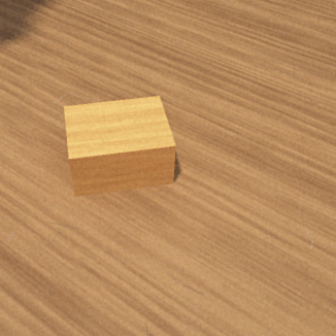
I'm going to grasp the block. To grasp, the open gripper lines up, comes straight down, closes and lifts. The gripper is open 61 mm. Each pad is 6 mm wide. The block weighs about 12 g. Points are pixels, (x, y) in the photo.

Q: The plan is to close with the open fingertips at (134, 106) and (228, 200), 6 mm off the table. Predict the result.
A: A finger catches its edge, and pushes it aside.
